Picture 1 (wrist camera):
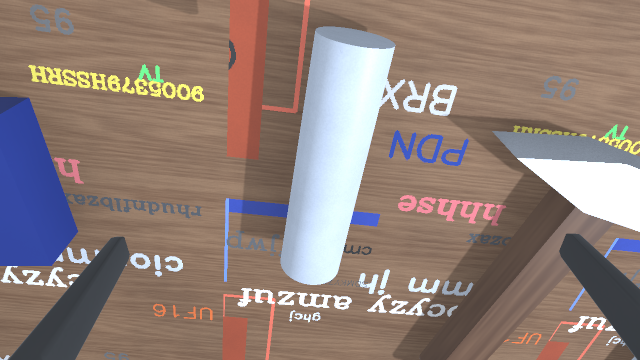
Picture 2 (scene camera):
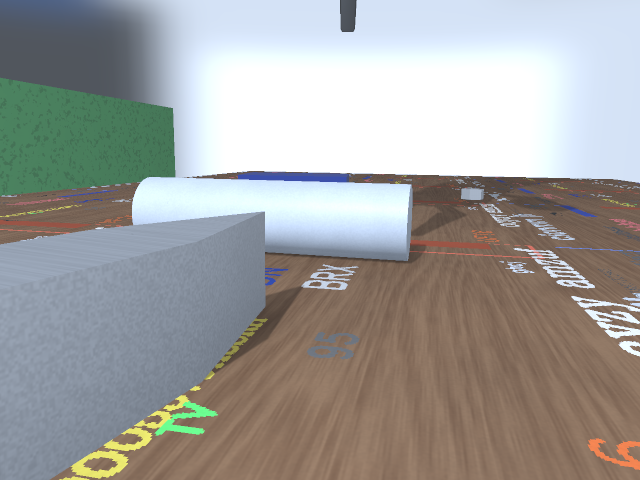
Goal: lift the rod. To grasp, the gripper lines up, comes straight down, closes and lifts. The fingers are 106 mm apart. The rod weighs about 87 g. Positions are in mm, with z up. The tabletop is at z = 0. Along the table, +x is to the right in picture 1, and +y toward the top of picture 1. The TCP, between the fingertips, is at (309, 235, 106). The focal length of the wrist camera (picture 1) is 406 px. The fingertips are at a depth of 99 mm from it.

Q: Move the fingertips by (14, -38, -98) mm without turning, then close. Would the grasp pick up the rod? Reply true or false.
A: true

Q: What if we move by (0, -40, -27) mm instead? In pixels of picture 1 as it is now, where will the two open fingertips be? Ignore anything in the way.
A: (185, 283) and (486, 280)

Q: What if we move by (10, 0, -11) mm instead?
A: (181, 217) and (576, 214)

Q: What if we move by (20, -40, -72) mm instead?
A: (258, 207) and (494, 205)

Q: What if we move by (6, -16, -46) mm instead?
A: (205, 196) and (498, 194)
